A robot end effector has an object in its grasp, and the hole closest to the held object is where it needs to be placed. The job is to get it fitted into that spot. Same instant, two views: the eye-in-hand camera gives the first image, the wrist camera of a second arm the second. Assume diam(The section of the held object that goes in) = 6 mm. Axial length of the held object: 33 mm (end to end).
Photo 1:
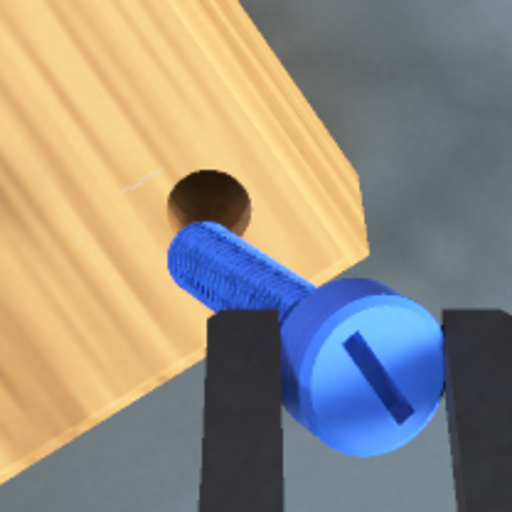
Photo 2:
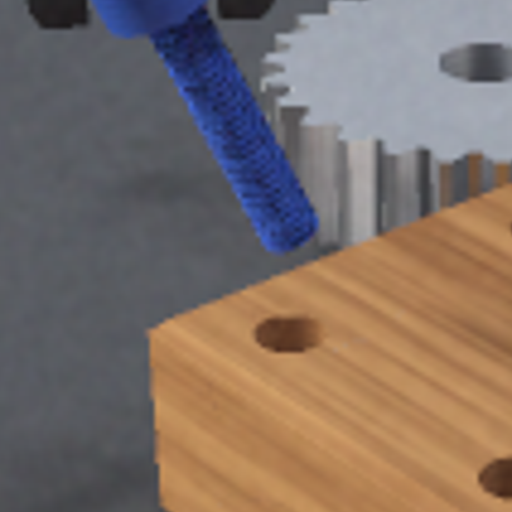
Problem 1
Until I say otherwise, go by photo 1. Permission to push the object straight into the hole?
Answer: Not yet. Swing the object's tail end 22.6 deg left and 6.1 deg away from the camera, pivoting on its tip. Move the object 0.6 mm right. Then slide it straight in.
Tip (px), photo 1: (199, 255)
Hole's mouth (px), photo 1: (208, 210)
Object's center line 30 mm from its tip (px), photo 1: (360, 366)
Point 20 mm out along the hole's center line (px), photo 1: (205, 299)
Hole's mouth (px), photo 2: (289, 333)
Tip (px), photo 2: (292, 234)
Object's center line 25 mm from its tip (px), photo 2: (177, 22)
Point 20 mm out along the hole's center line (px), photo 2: (282, 147)
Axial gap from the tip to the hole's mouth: 11.0 mm
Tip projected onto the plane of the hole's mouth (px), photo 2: (296, 334)
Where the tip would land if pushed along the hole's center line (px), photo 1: (201, 208)
